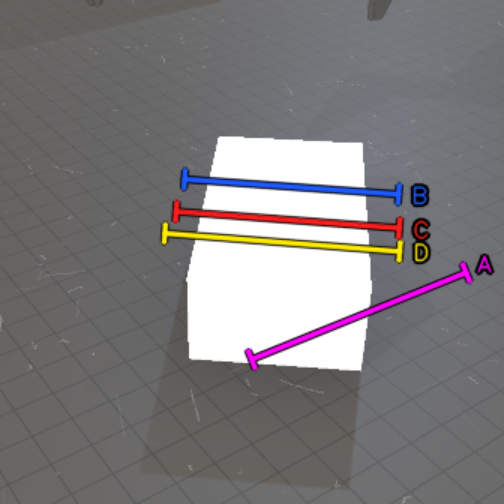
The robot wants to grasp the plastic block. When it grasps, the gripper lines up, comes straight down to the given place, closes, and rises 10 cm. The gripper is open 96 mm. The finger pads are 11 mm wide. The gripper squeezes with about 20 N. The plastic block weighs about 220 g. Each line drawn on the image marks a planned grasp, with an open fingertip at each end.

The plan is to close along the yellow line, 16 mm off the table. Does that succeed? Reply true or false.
true
